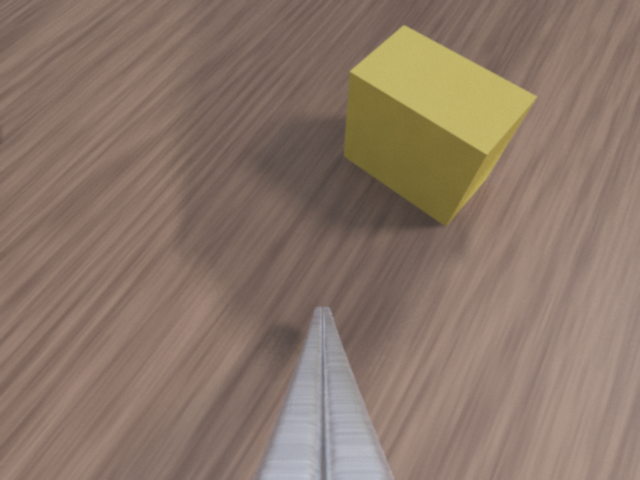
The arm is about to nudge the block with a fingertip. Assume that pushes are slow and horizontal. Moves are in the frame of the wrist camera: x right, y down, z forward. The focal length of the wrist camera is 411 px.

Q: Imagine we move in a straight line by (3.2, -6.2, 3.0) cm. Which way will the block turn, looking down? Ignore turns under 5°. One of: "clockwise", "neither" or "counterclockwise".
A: clockwise

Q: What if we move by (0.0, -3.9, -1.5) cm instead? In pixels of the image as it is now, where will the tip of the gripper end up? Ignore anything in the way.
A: (322, 192)

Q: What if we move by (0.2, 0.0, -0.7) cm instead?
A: (330, 319)
